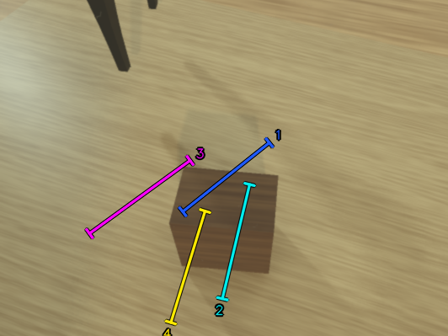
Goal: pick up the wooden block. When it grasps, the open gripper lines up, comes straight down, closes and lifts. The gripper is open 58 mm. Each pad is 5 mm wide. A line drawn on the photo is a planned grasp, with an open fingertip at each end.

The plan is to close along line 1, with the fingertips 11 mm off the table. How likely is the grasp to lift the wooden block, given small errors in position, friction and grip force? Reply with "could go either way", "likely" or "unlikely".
unlikely
